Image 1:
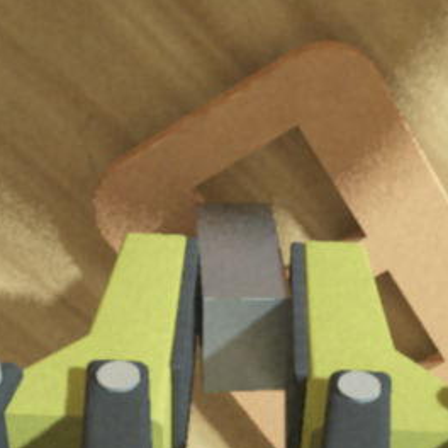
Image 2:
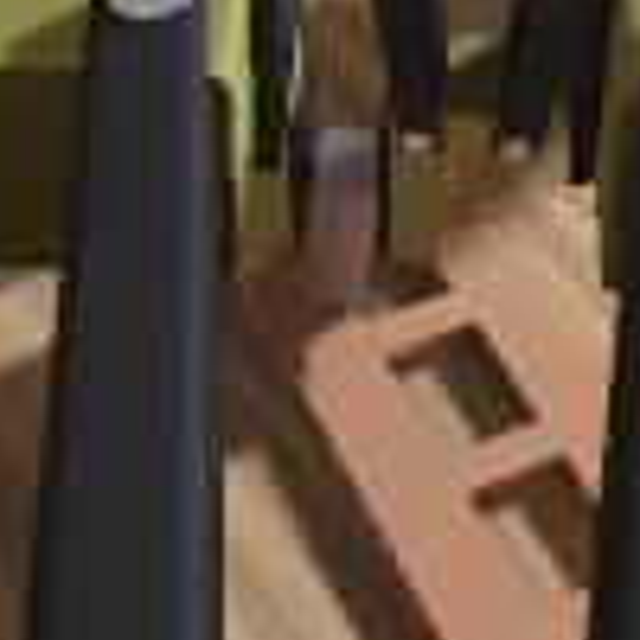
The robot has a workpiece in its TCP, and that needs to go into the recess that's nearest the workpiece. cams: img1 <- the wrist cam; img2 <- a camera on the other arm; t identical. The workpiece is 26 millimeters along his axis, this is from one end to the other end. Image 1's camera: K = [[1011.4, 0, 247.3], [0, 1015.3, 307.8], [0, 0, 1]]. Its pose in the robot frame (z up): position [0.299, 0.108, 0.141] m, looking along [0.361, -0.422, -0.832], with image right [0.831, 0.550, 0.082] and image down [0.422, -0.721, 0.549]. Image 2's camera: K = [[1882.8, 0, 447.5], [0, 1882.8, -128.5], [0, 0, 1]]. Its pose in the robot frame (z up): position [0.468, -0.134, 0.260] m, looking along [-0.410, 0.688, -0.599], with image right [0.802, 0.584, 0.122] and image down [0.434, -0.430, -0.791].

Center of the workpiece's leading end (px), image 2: (336, 267)
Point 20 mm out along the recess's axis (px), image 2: (392, 182)
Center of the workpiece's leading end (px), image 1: (232, 246)

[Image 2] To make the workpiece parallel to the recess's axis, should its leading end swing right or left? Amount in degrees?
0°

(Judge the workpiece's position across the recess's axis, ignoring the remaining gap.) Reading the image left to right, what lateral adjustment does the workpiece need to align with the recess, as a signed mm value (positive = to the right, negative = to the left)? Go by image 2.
+7 mm
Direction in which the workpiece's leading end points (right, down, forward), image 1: [-0.08, -0.55, 0.83]
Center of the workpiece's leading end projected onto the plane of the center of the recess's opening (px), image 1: (231, 239)
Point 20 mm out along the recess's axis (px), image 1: (297, 283)
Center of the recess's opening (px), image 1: (280, 213)
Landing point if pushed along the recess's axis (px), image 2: (335, 274)

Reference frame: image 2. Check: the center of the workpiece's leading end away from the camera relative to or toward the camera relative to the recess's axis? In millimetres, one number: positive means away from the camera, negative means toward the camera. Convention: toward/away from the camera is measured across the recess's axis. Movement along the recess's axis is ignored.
-4

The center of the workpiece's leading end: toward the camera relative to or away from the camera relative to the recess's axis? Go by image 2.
Toward
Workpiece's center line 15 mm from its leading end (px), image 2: (344, 207)
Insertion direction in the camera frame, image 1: [-0.08, -0.55, 0.83]
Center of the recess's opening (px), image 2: (381, 261)

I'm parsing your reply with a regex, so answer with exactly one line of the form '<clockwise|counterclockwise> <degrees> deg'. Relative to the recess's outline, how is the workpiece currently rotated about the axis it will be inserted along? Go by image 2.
clockwise 33 deg
